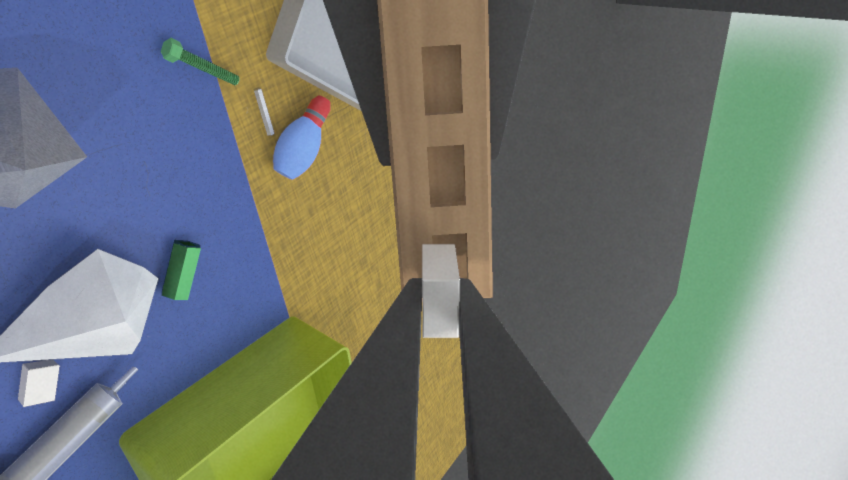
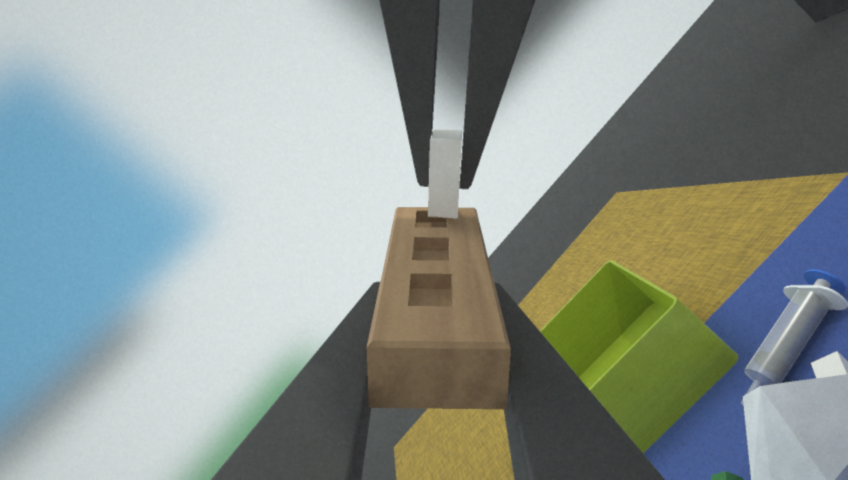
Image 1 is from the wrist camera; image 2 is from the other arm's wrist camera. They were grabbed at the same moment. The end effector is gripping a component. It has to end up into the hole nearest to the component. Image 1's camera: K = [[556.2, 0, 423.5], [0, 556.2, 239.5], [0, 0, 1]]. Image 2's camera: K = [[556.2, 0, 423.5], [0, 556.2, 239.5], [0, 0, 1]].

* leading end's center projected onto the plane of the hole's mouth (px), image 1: [437, 266]

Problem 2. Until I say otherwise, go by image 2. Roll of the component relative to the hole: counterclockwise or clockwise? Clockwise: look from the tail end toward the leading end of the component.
clockwise

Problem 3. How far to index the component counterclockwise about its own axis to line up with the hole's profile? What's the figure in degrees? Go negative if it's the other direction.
3.2

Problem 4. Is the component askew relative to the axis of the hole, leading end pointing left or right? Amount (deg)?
1.3° left
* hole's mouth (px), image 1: [450, 261]
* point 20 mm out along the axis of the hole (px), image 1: [455, 289]
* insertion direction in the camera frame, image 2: [0.00, 0.94, 0.35]
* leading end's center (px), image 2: [443, 209]

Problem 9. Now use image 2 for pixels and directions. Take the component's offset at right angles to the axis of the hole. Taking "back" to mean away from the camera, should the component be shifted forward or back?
forward

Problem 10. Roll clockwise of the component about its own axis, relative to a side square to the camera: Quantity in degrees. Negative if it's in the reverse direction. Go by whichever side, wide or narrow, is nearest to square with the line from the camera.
1.5
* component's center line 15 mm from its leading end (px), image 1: [439, 291]
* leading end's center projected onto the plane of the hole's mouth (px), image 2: [443, 217]
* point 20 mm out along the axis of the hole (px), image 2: [432, 160]
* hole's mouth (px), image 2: [431, 218]
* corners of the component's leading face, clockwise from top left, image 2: [432, 202], [457, 203], [456, 218], [429, 217]
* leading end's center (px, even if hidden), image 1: [438, 270]
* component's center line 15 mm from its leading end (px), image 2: [445, 167]

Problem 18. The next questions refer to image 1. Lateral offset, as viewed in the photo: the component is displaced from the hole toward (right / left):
Left
